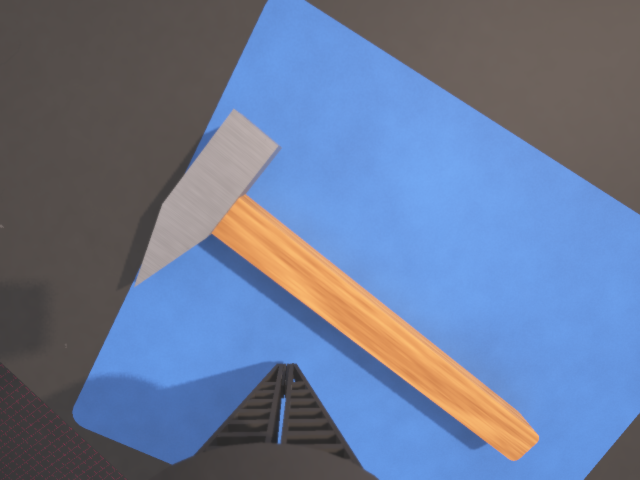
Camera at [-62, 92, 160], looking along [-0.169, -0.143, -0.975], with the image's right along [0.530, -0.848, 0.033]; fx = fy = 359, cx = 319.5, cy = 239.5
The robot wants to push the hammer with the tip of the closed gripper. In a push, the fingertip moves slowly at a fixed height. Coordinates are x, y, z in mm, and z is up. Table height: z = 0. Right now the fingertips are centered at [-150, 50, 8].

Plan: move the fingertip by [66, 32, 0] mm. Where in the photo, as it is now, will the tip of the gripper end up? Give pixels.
[301, 215]

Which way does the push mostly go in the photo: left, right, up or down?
up

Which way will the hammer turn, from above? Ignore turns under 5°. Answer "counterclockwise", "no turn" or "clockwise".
counterclockwise

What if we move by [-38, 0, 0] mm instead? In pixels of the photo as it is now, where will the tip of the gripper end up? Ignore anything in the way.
[246, 429]
